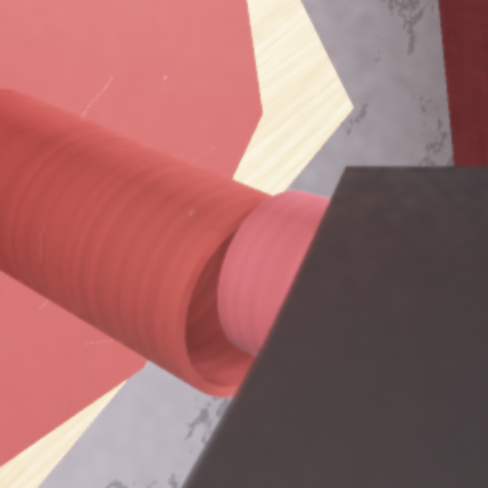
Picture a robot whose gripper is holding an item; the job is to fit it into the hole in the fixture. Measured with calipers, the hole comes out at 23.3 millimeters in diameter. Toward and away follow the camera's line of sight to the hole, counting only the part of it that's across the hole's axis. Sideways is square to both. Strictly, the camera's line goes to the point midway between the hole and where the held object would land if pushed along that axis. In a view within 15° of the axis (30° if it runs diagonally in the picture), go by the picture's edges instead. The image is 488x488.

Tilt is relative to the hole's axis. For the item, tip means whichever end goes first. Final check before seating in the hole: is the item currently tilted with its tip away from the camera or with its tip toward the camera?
It is tilted with its tip 2° toward the camera.

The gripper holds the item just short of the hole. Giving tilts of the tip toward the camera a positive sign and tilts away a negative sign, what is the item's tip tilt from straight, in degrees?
+2°

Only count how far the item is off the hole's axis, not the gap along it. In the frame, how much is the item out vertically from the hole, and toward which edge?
4.3 mm, toward the top edge

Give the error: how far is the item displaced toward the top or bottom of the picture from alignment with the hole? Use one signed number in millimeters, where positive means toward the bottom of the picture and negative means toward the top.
-4.3 mm

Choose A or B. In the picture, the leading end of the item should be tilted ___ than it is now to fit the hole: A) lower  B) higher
B

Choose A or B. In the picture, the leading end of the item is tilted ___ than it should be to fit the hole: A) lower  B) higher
A

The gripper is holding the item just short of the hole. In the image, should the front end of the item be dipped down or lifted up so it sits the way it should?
up
